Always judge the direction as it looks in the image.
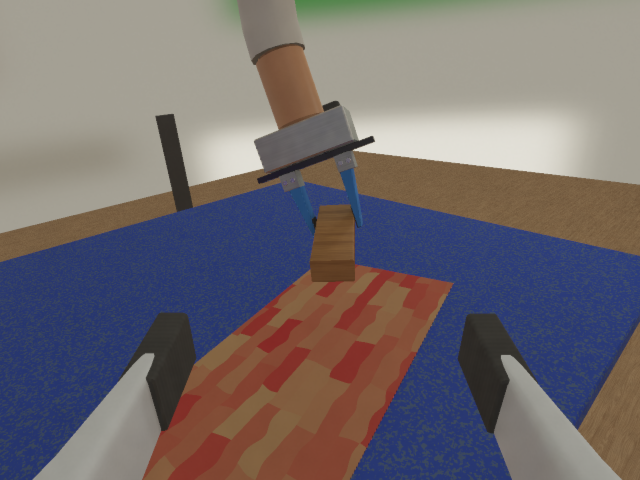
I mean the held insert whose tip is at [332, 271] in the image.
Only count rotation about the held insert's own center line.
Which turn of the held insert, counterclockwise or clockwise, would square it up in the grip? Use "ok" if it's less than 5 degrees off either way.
counterclockwise
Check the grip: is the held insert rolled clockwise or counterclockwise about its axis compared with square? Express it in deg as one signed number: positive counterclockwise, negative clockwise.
-17
